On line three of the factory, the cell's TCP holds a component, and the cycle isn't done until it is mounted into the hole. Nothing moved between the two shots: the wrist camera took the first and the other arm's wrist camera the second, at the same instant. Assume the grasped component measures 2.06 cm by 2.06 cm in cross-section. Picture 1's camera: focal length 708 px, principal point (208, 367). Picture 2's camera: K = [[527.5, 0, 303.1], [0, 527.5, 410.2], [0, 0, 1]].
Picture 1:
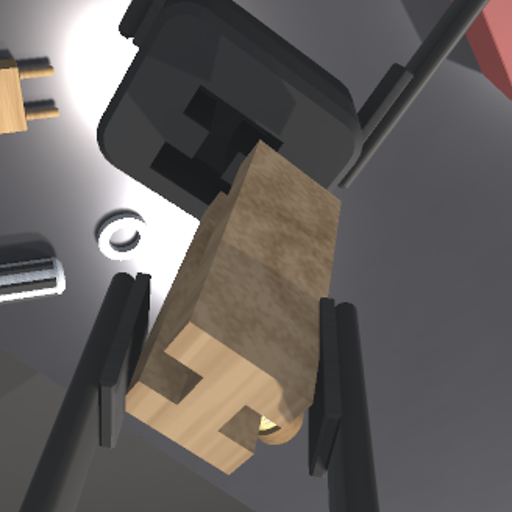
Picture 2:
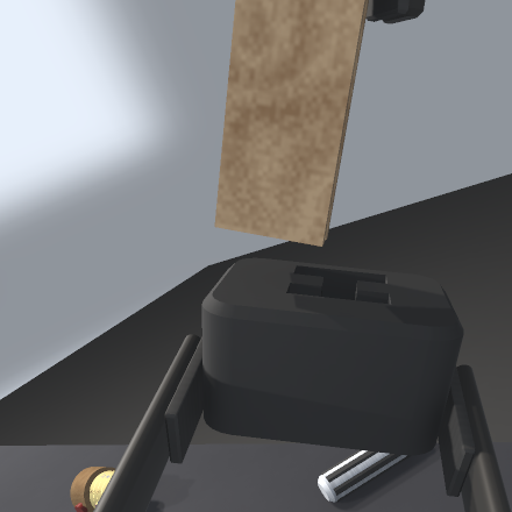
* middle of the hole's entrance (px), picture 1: (215, 155)
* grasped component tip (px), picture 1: (270, 207)
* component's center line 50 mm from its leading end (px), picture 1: (225, 355)
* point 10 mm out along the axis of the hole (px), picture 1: (211, 172)
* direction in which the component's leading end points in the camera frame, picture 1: [0.20, -0.63, 0.75]
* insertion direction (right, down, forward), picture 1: [0.08, -0.59, 0.80]
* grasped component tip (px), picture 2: (275, 232)
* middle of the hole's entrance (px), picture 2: (340, 283)
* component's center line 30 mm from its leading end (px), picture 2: (299, 62)
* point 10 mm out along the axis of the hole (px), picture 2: (345, 235)
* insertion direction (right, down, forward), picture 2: [-0.08, 0.86, 0.50]
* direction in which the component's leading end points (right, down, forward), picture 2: [-0.16, 0.90, 0.40]
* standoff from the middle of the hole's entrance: 9.2 mm
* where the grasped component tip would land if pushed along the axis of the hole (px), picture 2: (273, 276)
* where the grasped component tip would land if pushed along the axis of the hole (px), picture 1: (270, 190)

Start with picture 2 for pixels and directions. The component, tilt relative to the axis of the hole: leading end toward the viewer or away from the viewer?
toward

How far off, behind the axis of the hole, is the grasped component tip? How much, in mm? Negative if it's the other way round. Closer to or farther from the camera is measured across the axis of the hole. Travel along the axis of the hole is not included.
0.4

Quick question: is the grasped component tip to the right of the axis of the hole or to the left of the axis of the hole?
left

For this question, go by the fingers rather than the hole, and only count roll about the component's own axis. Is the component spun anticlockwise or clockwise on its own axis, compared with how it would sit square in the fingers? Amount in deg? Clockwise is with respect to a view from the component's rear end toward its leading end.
clockwise, 28°

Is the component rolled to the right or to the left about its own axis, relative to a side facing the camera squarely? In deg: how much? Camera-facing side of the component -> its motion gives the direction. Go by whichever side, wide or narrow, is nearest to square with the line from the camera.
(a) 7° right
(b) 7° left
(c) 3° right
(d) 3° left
b

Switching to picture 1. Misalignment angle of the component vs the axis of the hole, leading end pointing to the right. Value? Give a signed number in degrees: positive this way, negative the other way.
7

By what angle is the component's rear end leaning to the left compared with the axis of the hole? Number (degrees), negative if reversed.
7
